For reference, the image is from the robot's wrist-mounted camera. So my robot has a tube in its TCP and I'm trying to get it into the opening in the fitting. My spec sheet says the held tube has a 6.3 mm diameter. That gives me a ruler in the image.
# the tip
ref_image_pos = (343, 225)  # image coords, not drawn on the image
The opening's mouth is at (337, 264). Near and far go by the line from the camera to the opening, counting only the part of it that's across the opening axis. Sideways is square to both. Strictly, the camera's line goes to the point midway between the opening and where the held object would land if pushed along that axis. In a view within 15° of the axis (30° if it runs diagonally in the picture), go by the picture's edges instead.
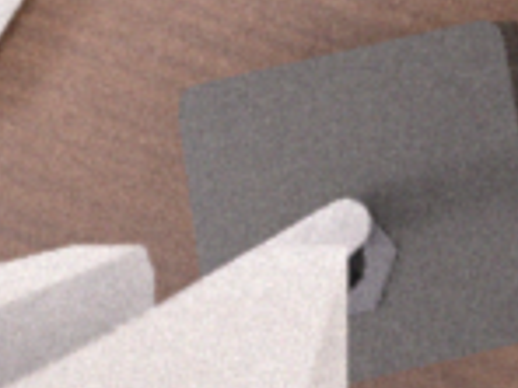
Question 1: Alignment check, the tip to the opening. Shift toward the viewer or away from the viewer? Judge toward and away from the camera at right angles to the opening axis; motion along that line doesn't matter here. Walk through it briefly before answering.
Tip at (343, 225), opening at (337, 264)
Gap along the axis ≈ 2.6 mm
Pushed straight in, it lands at (350, 223)
Its miss has a component of 27.1 px toward the viewer
Scale that way ≈ 8.07 px/mm
Offset = 27.1 / 8.07 = 3.4 mm
=> Away

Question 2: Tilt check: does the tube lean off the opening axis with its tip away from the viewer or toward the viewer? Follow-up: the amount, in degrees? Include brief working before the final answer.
If it were straight, the tube would be seen about 19° from end-on
It's seen about 8° from end-on
Its tail end leans 19 - 8 = 11° toward the viewer, so its tip points away from the viewer
=> 11° away

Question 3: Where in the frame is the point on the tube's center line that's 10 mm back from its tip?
(334, 233)

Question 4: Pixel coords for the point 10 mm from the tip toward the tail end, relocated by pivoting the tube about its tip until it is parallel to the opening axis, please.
(317, 237)
